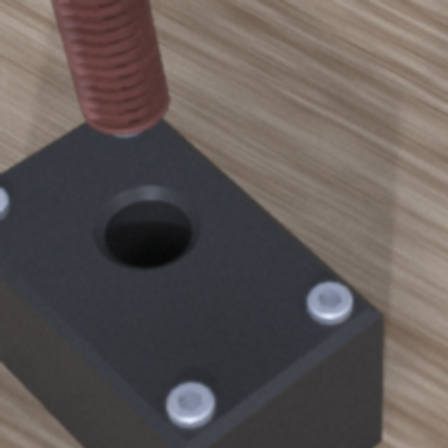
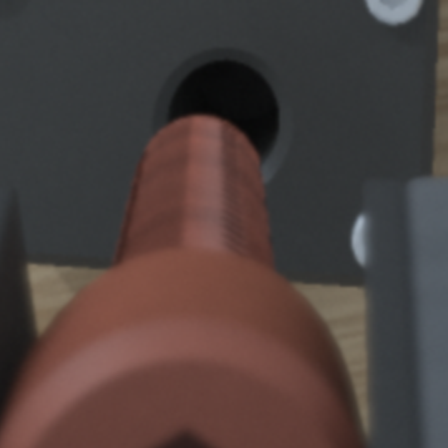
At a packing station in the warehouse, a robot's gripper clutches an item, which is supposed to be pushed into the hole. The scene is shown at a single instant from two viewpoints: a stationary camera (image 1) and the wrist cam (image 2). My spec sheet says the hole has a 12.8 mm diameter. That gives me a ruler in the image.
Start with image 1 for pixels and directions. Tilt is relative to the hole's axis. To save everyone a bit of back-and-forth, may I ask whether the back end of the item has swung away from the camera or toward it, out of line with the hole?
Away
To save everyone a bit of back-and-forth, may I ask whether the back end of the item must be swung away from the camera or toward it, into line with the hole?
Toward
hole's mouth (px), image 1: (147, 227)
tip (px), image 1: (126, 105)
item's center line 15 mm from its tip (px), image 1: (104, 18)
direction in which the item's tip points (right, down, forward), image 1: [-0.01, 0.60, 0.80]
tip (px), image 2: (197, 183)
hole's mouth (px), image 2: (222, 123)
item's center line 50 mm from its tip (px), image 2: (184, 420)
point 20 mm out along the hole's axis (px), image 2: (206, 164)
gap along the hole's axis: 26 mm
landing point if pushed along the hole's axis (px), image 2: (220, 125)
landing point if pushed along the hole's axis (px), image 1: (149, 226)
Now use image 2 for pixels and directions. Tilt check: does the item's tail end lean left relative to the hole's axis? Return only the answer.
no
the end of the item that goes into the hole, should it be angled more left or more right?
right
